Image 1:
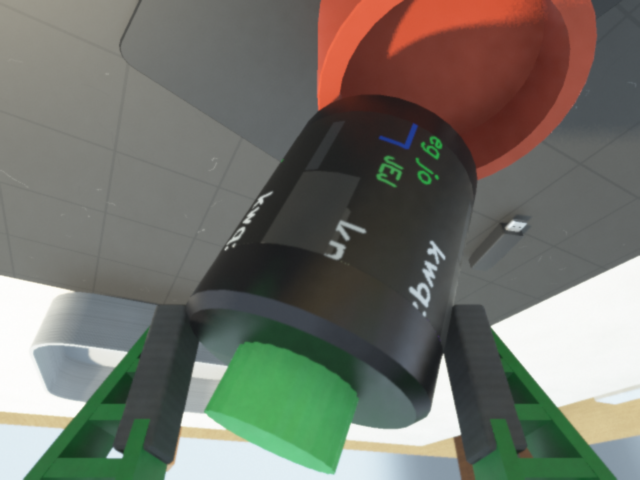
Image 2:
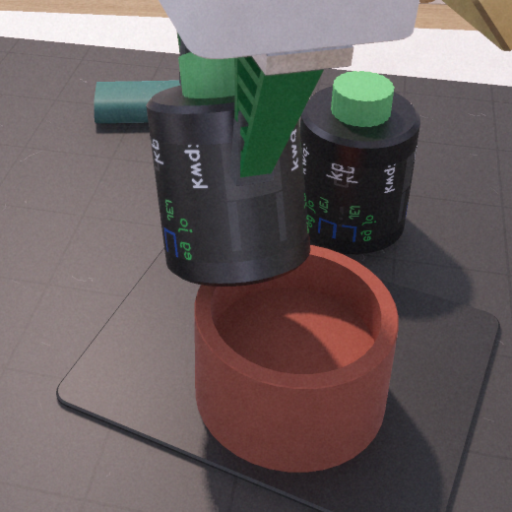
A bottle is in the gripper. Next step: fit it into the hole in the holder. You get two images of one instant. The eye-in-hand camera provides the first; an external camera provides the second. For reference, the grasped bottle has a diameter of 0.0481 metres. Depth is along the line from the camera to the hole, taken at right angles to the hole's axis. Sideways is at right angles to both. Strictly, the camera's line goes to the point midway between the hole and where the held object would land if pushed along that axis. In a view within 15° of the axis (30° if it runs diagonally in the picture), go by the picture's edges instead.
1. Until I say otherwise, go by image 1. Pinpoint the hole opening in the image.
(447, 100)
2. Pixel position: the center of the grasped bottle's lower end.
(382, 173)
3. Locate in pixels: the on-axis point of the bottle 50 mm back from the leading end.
(312, 337)
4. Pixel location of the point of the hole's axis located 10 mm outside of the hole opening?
(456, 123)
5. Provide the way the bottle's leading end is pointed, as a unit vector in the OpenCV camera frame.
[0.37, -0.74, 0.56]
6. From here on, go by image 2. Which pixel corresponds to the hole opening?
(295, 308)
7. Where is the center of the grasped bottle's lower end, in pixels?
(238, 260)
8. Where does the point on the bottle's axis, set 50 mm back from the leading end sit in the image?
(222, 114)
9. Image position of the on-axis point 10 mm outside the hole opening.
(296, 286)
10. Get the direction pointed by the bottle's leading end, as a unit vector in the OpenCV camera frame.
[0.12, 0.97, 0.22]
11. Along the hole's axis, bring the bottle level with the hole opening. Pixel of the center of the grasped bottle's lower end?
(237, 285)
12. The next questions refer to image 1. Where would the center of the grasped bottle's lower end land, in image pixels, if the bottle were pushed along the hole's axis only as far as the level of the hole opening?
(379, 145)
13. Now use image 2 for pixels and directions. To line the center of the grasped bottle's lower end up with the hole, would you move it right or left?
Right
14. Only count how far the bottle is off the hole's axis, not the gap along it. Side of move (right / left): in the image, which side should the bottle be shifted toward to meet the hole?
Right
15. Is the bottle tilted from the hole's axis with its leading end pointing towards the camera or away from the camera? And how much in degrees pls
Towards, 20°
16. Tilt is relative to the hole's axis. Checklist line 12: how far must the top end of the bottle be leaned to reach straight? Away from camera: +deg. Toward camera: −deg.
-20°
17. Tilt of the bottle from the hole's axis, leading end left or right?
Right
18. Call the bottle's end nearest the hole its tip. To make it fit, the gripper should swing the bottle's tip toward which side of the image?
Left
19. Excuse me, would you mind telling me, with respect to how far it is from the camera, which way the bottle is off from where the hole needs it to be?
Too far from the camera
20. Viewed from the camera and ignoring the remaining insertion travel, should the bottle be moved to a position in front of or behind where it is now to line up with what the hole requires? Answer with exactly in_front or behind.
in_front
